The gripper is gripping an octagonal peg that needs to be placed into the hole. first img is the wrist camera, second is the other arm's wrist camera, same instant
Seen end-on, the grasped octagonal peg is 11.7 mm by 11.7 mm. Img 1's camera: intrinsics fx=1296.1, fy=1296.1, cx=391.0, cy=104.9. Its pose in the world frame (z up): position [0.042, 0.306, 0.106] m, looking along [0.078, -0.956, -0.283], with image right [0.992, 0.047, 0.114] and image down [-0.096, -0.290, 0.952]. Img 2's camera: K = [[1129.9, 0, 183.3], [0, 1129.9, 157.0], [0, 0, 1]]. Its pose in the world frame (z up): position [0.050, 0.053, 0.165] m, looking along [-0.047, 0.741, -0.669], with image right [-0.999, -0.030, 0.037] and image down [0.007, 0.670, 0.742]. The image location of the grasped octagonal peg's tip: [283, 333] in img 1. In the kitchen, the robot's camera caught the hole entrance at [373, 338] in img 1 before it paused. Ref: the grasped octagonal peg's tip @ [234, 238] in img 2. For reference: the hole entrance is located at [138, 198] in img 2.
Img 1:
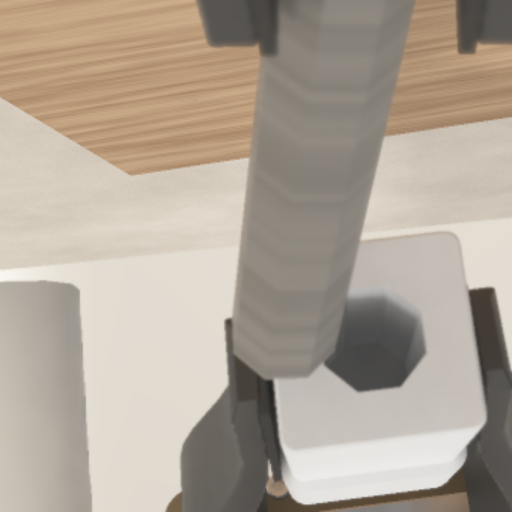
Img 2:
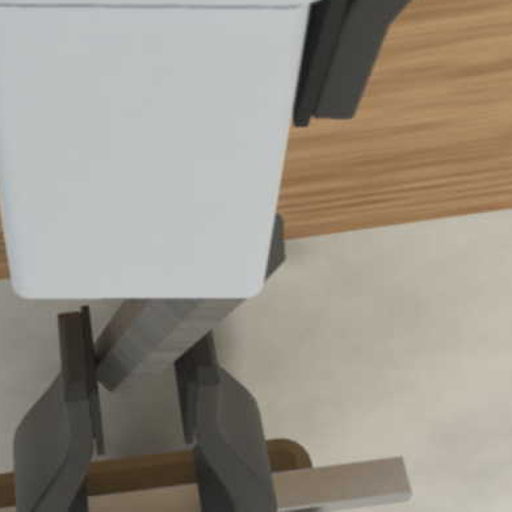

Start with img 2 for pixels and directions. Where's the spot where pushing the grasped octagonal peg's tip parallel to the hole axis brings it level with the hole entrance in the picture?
[239, 195]
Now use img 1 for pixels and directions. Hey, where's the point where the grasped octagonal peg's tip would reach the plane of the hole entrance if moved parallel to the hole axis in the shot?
[285, 345]
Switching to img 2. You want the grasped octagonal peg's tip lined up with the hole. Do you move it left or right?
Left
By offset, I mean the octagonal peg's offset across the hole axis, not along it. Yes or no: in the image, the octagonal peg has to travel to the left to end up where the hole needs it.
Yes
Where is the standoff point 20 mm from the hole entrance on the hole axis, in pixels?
[138, 296]
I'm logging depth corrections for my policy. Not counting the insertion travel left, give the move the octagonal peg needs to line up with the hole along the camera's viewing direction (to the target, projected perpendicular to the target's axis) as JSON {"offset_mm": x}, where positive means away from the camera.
{"offset_mm": -1.2}
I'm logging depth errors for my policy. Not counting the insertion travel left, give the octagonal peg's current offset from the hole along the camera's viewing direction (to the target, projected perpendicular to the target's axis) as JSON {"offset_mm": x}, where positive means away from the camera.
{"offset_mm": 1.2}
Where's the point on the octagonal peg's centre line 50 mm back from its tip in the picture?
[157, 322]
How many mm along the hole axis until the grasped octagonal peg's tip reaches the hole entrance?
8.0 mm
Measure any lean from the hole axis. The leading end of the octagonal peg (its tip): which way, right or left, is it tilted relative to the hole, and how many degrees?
Right, 10°
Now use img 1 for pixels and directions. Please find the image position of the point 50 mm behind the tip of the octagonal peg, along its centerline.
[332, 42]
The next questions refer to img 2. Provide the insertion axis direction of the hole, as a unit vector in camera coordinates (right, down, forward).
[0.03, -0.62, -0.78]
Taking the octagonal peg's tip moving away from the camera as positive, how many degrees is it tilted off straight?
-18°
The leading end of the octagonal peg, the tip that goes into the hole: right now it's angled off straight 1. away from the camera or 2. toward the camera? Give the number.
2
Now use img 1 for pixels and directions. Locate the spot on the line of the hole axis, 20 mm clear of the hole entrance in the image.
[377, 304]
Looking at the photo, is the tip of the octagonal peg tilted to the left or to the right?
To the left.
